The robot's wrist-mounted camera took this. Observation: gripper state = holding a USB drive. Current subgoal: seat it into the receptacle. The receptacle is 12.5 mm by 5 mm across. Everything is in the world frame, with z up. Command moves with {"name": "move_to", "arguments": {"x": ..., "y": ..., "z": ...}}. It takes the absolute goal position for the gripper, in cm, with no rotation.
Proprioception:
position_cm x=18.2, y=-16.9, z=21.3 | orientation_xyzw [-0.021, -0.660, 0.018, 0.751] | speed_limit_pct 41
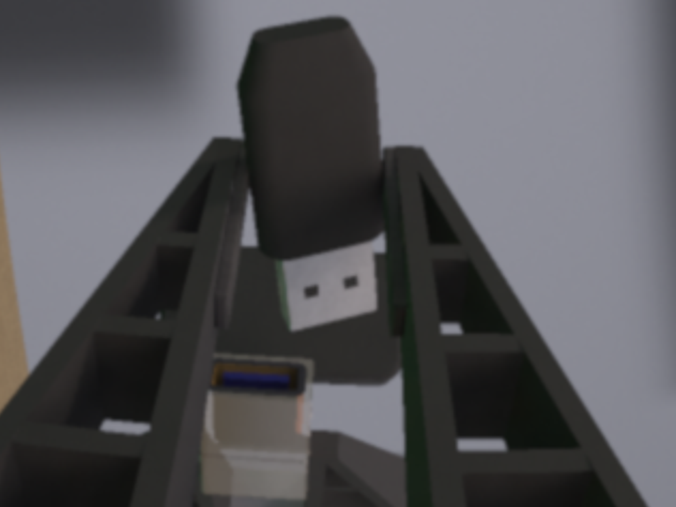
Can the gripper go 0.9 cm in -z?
{"name": "move_to", "arguments": {"x": 18.2, "y": -16.9, "z": 20.4}}

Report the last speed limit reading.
41%
